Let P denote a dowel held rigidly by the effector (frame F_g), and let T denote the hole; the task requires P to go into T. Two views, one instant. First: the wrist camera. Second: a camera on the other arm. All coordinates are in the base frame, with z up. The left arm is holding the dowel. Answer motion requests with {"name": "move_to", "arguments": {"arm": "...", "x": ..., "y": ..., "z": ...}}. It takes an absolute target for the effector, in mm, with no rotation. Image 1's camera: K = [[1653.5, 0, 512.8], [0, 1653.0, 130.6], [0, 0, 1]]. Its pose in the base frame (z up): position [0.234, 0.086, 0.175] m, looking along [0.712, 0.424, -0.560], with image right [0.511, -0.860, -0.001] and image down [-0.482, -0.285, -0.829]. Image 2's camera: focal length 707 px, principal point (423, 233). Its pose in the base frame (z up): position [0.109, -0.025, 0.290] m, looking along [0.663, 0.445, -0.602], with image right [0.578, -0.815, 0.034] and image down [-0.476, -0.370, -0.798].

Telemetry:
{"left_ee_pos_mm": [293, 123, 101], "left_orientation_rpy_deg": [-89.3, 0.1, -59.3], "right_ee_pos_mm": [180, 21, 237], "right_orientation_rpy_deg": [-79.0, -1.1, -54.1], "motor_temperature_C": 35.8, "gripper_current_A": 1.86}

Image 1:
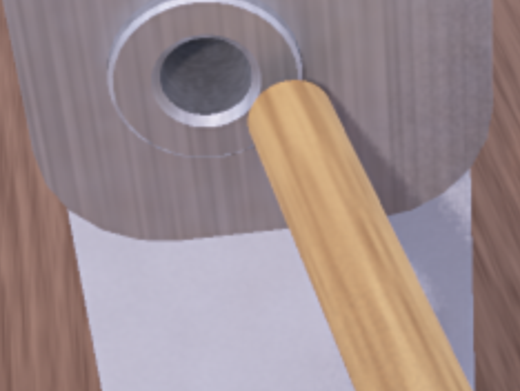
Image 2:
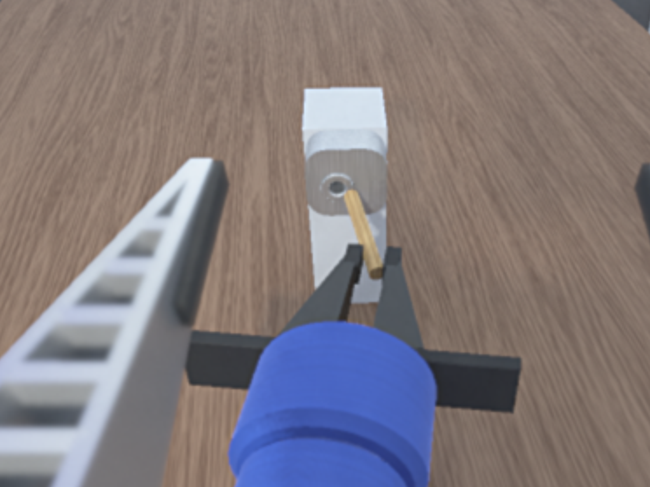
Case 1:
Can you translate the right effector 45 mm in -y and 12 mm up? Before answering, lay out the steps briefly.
Now at [180, 21, 237]
Move by [0, -45, 12]
x: 180 + 0 = 180
y: 21 - 45 = -24
z: 237 + 12 = 249
So: {"name": "move_to", "arguments": {"arm": "right", "x": 180, "y": -24, "z": 249}}

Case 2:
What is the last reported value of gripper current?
1.86 A

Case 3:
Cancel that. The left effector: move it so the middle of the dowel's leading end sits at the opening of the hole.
{"name": "move_to", "arguments": {"arm": "left", "x": 291, "y": 130, "z": 103}}
